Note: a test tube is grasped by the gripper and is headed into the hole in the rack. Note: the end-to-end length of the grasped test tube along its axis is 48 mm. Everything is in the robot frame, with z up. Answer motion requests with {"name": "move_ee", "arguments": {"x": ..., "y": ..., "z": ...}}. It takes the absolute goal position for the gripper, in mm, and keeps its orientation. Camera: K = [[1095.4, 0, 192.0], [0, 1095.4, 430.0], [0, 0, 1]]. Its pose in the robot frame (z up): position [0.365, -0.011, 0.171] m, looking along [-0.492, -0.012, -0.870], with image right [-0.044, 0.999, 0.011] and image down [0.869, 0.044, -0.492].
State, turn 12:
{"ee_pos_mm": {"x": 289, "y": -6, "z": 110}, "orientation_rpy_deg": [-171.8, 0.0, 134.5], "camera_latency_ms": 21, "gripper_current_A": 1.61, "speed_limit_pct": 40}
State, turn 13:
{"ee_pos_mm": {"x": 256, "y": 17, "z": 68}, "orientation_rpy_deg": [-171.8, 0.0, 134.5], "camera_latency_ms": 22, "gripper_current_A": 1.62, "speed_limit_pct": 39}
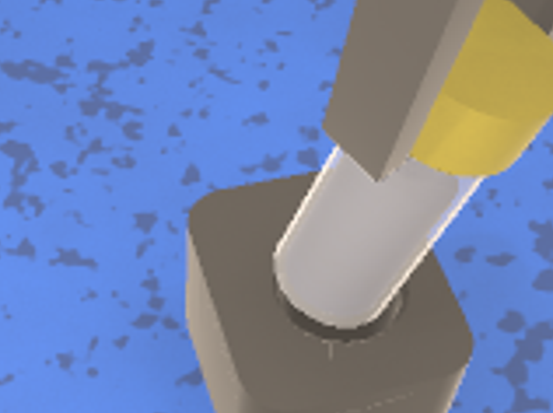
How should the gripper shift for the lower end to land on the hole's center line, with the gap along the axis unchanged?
{"name": "move_ee", "arguments": {"x": 254, "y": 20, "z": 68}}
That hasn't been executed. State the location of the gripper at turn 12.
{"x": 289, "y": -6, "z": 110}
